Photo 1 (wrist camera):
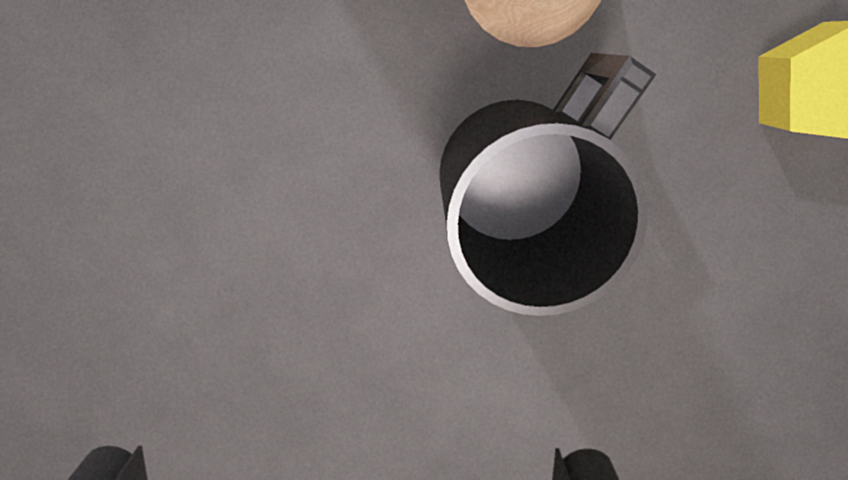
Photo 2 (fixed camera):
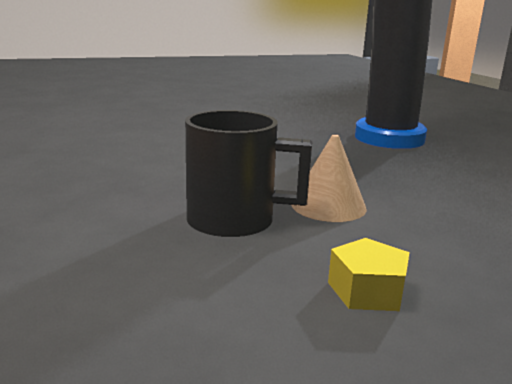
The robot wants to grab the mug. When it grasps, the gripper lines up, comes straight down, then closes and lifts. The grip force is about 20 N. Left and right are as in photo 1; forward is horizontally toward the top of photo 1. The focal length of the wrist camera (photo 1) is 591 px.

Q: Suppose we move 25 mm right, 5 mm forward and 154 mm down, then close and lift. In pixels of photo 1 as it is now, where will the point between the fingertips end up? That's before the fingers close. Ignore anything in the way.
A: [453, 198]

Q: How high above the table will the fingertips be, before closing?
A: 52 mm

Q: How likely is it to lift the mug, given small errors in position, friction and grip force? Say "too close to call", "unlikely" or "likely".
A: likely
